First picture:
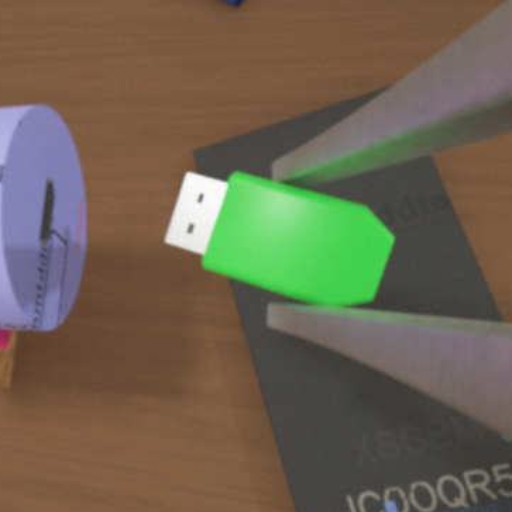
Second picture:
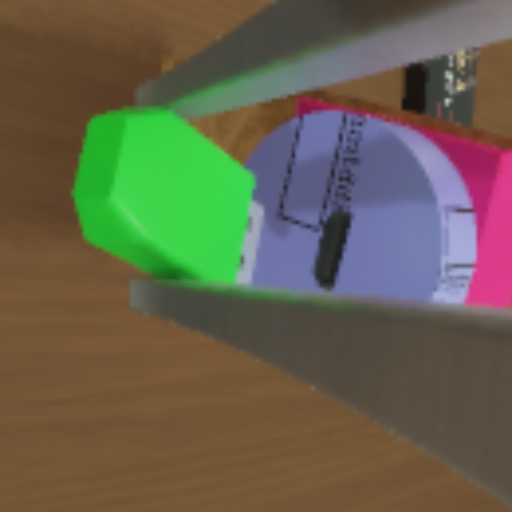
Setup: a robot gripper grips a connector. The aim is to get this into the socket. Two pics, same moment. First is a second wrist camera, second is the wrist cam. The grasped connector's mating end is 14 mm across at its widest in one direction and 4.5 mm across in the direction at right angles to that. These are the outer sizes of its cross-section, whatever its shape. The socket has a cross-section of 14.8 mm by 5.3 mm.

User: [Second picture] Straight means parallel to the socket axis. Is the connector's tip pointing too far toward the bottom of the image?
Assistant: Yes
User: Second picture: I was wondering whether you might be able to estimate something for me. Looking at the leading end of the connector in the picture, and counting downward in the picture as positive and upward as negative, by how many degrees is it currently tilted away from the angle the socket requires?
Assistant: +17.8°
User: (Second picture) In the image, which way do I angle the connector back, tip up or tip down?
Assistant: Tip up
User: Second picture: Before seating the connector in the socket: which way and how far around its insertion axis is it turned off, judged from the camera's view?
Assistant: counterclockwise 16.0°
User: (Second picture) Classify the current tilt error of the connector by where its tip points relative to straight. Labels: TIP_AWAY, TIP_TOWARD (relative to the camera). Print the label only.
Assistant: TIP_AWAY
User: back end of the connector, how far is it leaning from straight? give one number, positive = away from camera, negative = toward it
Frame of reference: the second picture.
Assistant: -5.8°
